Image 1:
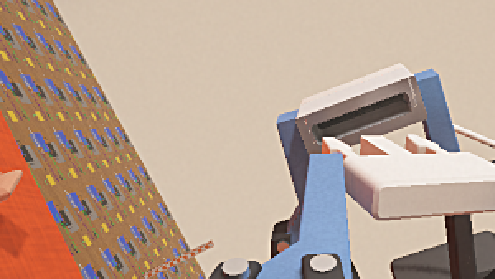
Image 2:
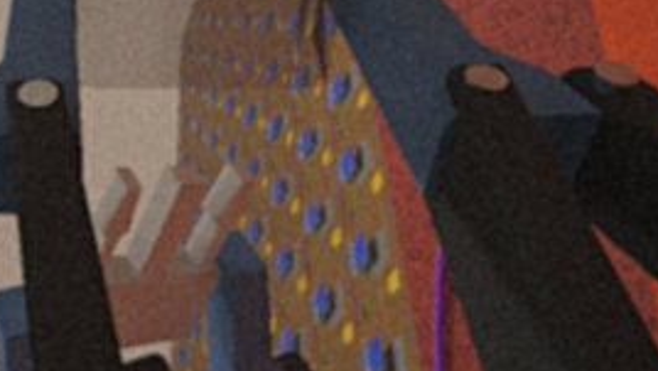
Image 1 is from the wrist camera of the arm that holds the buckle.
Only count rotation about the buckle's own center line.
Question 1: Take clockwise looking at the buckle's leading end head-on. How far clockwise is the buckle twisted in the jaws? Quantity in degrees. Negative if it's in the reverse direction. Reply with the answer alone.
-5
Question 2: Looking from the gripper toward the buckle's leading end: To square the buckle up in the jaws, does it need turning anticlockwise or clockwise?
anticlockwise
